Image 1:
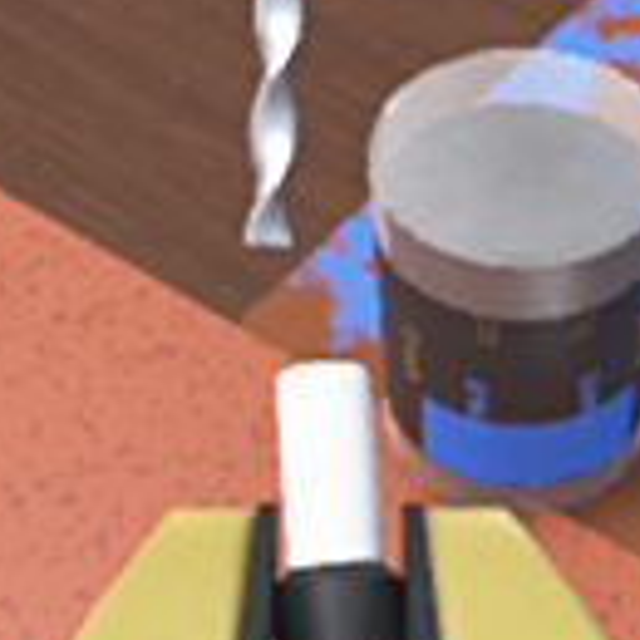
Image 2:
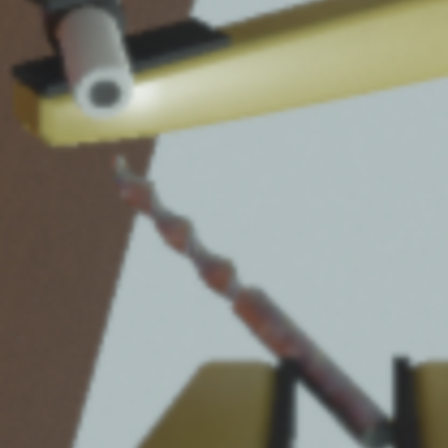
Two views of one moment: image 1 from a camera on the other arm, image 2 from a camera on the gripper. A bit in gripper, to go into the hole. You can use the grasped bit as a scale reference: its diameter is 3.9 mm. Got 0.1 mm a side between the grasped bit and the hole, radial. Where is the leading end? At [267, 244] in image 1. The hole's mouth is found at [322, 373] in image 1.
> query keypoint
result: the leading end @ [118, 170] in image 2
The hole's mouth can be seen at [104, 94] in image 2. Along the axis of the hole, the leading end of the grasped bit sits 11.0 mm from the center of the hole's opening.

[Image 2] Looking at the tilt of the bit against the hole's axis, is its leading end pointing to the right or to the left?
Left
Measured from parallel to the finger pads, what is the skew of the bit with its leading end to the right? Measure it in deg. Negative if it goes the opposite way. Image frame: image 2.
-31
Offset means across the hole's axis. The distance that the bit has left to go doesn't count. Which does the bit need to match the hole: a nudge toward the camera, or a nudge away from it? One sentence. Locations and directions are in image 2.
It needs a nudge toward the camera.
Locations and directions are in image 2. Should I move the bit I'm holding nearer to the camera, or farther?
I should move it nearer.
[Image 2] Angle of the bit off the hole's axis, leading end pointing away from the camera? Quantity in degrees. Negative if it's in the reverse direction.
3
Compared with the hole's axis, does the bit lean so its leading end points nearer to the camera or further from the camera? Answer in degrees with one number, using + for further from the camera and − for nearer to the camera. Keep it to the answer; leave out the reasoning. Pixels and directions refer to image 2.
3
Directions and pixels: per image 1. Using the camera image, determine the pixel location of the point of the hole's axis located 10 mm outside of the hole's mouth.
[313, 254]
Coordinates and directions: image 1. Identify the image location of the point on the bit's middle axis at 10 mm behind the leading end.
[273, 122]
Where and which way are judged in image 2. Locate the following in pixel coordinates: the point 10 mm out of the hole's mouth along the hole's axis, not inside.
[116, 138]
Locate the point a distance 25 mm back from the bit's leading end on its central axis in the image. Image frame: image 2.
[216, 270]
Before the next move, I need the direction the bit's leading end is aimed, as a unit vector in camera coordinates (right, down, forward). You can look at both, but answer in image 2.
[-0.51, -0.42, 0.75]
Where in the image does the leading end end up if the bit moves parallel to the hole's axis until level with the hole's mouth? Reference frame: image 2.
[105, 120]
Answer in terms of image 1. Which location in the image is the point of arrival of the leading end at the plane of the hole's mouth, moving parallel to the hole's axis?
[275, 376]
